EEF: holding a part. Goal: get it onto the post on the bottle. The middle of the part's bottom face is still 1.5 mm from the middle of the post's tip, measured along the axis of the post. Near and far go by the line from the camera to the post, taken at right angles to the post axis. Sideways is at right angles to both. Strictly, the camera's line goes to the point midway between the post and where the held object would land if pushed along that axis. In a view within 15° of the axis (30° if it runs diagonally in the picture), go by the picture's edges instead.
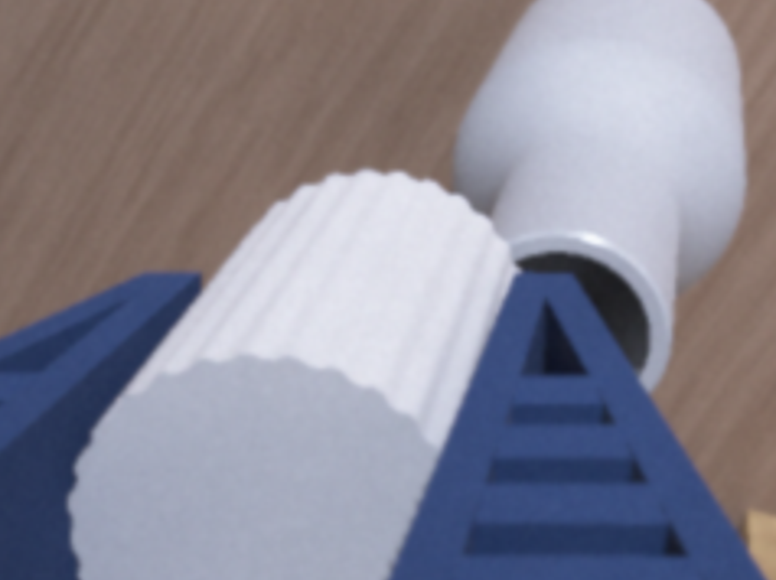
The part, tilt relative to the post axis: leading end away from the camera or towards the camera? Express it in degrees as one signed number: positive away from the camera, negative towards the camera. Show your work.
If it were straight, the part would be seen about 33° from end-on
It's seen about 33° from end-on
Its tail end leans 33 - 33 = 0°
Final answer: 0
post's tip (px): [560, 336]
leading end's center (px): [379, 310]
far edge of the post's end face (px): [522, 429]
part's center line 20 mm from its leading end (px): [282, 507]
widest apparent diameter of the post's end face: 222 px
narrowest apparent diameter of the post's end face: 203 px
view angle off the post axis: 31 degrees
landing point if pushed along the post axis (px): [385, 299]
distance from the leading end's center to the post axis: 12.7 mm
